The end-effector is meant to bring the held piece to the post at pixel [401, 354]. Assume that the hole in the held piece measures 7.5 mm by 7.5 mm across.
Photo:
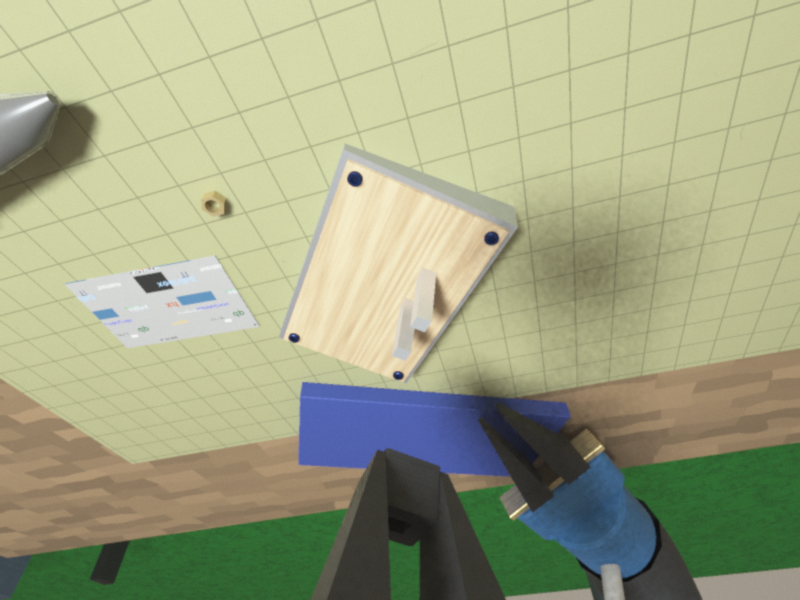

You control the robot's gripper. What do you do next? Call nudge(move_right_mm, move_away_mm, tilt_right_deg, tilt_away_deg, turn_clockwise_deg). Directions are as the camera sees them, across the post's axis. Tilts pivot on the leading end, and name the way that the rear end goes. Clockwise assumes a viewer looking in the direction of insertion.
nudge(-6.2, 13.0, -1, 4, -1)
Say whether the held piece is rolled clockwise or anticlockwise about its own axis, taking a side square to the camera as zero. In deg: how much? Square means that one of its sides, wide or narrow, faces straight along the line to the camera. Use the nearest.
Clockwise, 21°
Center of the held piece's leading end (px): (401, 470)
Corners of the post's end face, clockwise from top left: (397, 346), (411, 352), (405, 361), (391, 356)
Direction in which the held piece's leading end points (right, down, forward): [0.10, -0.60, 0.79]
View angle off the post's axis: 48°
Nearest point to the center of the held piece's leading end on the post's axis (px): (381, 486)
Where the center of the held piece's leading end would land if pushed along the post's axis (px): (417, 336)
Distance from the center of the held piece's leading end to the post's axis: 14.4 mm
